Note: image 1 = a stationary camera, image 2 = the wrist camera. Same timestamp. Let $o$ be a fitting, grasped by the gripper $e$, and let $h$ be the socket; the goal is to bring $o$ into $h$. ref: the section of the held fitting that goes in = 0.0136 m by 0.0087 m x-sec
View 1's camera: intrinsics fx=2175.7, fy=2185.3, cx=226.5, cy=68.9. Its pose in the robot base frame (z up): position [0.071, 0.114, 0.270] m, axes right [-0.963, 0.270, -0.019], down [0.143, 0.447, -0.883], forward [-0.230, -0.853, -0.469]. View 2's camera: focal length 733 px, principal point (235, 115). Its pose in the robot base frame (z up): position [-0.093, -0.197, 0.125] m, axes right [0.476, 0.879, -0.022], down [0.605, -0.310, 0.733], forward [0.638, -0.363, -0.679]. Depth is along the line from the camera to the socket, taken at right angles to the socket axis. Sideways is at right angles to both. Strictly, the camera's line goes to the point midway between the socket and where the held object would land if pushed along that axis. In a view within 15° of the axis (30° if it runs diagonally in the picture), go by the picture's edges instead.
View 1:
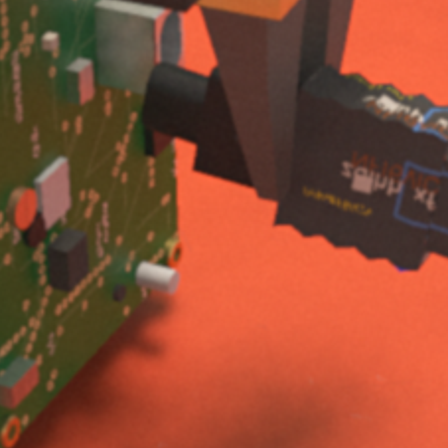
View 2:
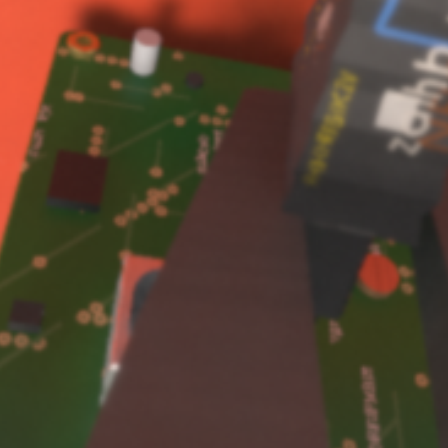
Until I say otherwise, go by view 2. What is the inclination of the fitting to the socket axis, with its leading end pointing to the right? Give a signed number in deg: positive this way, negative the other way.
5
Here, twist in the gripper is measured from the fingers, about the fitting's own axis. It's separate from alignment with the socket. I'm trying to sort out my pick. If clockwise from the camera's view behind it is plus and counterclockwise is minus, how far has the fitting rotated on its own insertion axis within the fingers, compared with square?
8°
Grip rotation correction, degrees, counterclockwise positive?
+8°
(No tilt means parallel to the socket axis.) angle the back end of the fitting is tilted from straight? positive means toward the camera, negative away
-7°
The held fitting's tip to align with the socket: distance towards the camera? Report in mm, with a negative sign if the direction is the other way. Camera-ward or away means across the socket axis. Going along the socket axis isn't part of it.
7.4
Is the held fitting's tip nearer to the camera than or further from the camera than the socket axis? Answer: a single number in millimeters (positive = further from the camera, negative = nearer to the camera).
7.4
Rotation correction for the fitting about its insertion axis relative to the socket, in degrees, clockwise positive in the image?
-7
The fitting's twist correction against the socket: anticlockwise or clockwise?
The twist correction is anticlockwise.
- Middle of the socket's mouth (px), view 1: (170, 44)
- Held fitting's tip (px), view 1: (152, 93)
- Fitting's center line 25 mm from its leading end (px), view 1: (274, 135)
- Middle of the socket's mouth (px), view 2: (162, 312)
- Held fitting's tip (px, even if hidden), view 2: (284, 301)
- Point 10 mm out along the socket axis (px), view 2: (175, 276)
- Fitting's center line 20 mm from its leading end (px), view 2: (323, 201)
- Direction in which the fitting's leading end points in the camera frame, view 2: [-0.19, 0.76, 0.61]
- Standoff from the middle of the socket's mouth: 4.6 mm
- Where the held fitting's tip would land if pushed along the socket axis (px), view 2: (275, 316)
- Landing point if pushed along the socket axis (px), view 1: (131, 88)
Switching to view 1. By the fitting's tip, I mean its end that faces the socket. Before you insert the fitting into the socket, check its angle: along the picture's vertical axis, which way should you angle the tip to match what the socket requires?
Down
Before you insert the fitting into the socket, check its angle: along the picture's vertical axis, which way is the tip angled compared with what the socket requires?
Up
